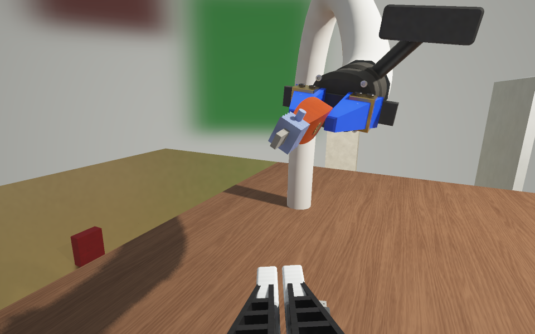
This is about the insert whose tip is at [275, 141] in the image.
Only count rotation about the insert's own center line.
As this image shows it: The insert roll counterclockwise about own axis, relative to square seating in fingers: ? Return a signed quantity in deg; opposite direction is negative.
-22

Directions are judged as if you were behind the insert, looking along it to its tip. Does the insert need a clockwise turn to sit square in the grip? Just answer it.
Yes

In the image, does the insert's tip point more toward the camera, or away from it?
Toward

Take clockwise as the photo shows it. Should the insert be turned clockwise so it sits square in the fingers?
No

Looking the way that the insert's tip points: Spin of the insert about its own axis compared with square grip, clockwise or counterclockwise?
Counterclockwise
